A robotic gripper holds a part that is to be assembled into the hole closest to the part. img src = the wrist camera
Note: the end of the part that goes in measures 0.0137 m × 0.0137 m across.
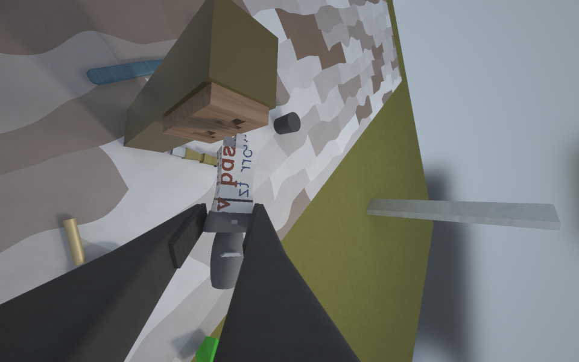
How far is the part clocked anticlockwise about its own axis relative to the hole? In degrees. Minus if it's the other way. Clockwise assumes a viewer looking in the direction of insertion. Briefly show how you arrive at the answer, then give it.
Across its tip, its midline runs from (226, 134) to (250, 139)
Matched to the hole, that would run from (228, 133) to (248, 140)
So it's rolled about 20° anticlockwise
Answer: 20

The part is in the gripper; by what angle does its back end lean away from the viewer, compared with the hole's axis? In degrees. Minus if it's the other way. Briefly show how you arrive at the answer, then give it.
If it were straight, the part would be seen about 74° from end-on
It's seen about 73° from end-on
Its back end leans 74 - 73 = 1° toward the viewer, so its tip points away from the viewer
Answer: -1

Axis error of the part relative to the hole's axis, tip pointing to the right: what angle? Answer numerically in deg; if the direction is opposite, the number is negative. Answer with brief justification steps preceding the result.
Tip at (238, 137)
50 mm back along its center line: (229, 231)
If it were straight, that would be at (233, 231)
The difference has a component of 3.7 px to the left
At about 2.0 px/mm, that's 3.7 / 2.0 = 1.8 mm
Its back end leans asin(1.8 / 50) = 2° that way, so its tip points to the right
Answer: 2

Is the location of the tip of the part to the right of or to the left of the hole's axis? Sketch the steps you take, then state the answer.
Tip at (238, 137), hole at (233, 123)
Gap along the axis ≈ 7.0 mm
Pushed straight in, it lands at (239, 124)
Its miss has a component of 5.8 px to the right
Scale that way ≈ 1.91 px/mm
Offset = 5.8 / 1.91 = 3.0 mm
Answer: right
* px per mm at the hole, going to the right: 1.9
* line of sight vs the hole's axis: 71 degrees
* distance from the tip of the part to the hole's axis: 3.3 mm
